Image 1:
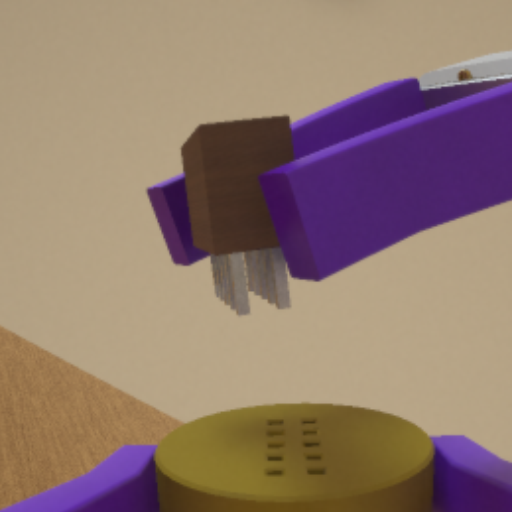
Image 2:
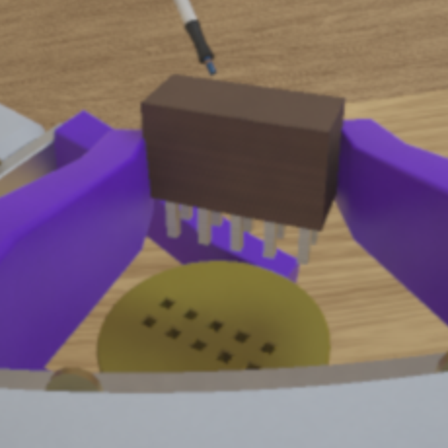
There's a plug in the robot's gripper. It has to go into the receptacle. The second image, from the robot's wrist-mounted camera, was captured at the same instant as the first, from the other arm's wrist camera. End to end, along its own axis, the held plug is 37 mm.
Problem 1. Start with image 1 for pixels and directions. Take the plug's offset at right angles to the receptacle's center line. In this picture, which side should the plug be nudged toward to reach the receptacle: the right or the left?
It should be nudged toward the right.
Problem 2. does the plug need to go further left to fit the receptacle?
no
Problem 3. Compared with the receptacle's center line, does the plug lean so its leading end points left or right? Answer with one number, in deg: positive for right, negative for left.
+5
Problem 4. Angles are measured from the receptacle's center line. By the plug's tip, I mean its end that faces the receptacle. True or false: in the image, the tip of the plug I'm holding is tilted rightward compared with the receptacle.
True
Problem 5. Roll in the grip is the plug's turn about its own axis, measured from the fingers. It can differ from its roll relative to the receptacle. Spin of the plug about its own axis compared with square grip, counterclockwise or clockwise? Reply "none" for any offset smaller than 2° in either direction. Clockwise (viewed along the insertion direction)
clockwise
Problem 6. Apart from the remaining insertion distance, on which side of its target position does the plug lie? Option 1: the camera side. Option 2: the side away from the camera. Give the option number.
2
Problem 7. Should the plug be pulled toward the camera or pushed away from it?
pulled
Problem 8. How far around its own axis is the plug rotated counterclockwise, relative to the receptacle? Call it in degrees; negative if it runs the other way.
+12
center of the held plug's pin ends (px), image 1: (249, 301)
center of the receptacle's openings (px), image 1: (293, 443)
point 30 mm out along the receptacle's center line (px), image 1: (289, 306)
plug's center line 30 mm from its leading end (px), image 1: (231, 162)
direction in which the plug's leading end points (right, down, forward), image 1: [0.12, 0.96, 0.27]
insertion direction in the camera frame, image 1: [0.02, 0.97, 0.25]
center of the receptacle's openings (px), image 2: (207, 334)
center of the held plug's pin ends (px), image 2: (242, 238)
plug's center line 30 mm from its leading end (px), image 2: (243, 127)
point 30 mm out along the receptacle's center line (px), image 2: (199, 251)
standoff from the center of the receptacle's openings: 30.5 mm
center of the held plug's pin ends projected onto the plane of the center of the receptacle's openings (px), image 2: (245, 322)
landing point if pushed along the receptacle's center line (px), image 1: (254, 435)
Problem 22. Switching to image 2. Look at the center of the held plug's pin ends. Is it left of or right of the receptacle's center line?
right
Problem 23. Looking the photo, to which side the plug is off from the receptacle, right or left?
Right
